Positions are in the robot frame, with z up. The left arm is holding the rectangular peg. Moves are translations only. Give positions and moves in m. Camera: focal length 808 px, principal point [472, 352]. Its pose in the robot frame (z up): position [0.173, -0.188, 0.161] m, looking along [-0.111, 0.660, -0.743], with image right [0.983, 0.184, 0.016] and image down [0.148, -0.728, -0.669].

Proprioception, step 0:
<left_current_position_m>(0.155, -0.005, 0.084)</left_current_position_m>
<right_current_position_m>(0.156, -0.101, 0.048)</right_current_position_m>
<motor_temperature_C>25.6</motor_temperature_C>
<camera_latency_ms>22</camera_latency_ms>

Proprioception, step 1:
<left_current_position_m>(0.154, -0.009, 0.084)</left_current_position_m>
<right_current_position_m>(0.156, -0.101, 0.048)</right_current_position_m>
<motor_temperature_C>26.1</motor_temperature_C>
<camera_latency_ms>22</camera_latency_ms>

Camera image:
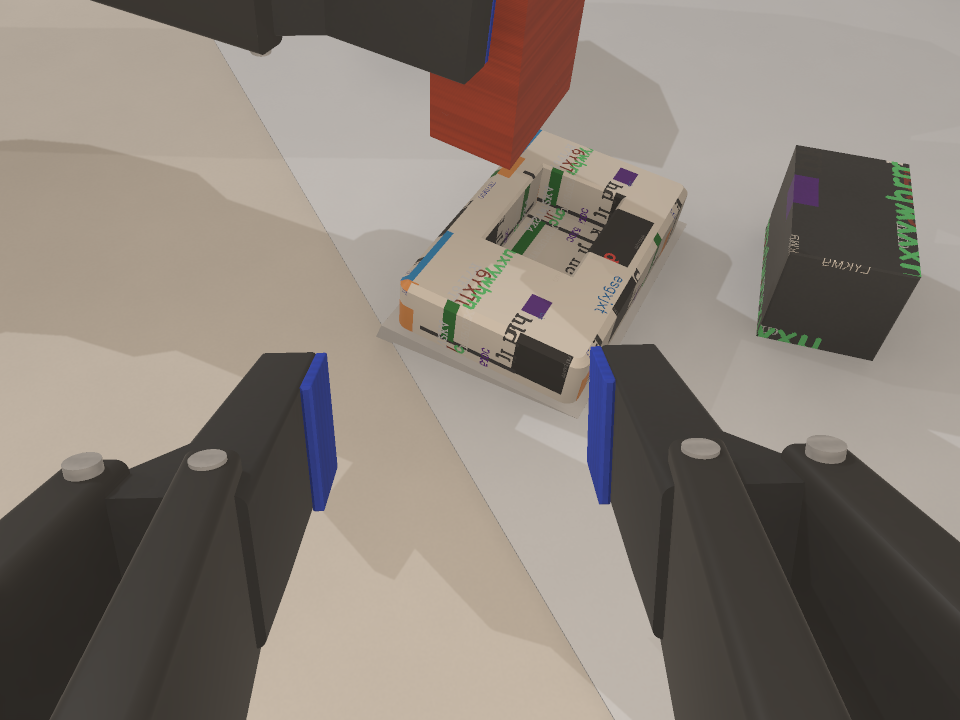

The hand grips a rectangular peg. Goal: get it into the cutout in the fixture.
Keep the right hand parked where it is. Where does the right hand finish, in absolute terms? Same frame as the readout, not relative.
(0.156, -0.101, 0.048)
